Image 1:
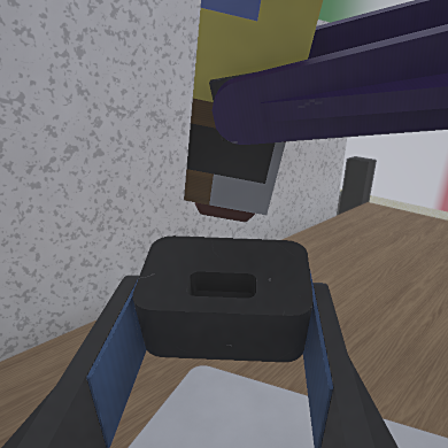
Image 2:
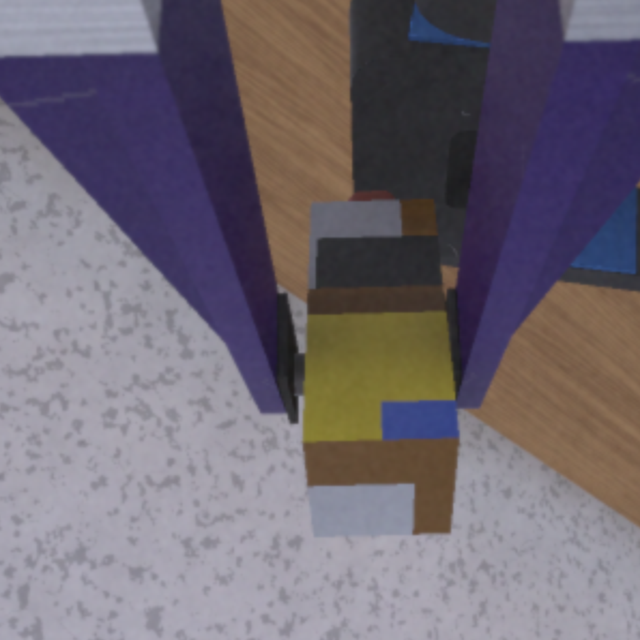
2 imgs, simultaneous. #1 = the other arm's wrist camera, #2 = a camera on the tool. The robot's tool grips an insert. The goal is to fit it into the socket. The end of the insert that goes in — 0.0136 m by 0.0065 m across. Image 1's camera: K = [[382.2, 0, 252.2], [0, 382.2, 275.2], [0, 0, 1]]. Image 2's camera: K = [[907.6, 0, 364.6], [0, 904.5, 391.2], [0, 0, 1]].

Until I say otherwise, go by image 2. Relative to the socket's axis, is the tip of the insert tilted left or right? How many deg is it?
1.0° left
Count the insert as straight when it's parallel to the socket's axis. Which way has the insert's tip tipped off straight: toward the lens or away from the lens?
Away from the lens, by 9.6°.
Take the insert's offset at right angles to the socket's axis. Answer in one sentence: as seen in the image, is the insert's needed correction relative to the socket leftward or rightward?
Its needed correction is rightward.
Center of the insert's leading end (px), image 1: [224, 212]
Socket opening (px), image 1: [222, 284]
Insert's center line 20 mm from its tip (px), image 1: [239, 127]
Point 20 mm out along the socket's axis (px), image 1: [219, 205]
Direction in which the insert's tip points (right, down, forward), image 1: [-0.19, 0.73, 0.66]
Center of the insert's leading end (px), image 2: [372, 225]
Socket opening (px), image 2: [474, 171]
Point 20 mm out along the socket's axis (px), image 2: [487, 282]
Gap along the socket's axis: 9.3 mm
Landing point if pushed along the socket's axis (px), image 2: [370, 176]
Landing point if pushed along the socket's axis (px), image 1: [225, 243]
